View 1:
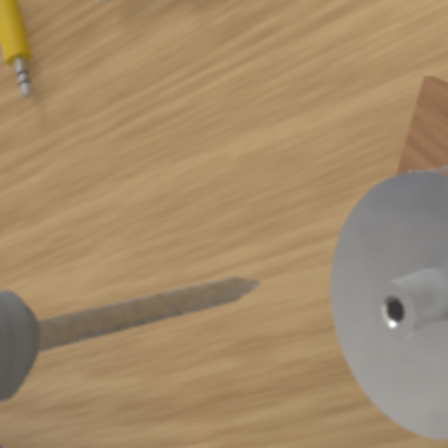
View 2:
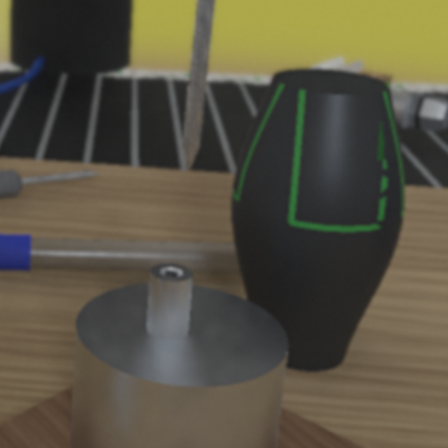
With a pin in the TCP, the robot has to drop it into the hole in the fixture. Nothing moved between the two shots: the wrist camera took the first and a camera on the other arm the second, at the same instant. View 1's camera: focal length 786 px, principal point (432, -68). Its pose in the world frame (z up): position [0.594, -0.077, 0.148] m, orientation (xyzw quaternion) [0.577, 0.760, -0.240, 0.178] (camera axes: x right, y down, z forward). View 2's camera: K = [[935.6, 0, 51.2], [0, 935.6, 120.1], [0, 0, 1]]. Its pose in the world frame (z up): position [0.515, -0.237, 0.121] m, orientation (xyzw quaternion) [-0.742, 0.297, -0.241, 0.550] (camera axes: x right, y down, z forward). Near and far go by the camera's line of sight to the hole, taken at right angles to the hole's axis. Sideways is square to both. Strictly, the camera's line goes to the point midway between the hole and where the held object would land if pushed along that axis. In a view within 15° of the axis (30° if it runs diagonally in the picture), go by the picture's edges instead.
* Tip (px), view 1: (260, 282)
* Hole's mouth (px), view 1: (393, 311)
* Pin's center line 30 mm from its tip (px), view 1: (41, 335)
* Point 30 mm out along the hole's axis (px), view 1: (249, 369)
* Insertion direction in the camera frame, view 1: [0.55, 0.16, 0.82]
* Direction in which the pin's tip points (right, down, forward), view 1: [0.57, 0.18, 0.80]
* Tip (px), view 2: (188, 169)
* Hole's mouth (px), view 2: (171, 272)
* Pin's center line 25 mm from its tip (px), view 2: (202, 32)
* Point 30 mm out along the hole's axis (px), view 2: (182, 124)
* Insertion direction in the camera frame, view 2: [-0.03, 0.96, 0.28]
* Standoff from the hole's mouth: 24.4 mm
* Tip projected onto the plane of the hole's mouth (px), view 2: (178, 294)
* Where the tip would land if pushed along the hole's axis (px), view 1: (371, 250)

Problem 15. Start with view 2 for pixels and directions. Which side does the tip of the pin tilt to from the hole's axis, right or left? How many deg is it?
Left, 1°

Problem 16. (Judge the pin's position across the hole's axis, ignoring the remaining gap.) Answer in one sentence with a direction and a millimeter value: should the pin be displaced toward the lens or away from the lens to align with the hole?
It should be displaced 9.2 mm away from the lens.

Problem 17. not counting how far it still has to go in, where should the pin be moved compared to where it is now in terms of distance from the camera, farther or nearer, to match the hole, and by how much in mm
farther, 9.2 mm

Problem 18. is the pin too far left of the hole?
no

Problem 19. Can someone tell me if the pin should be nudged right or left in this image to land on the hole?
It should be nudged left.
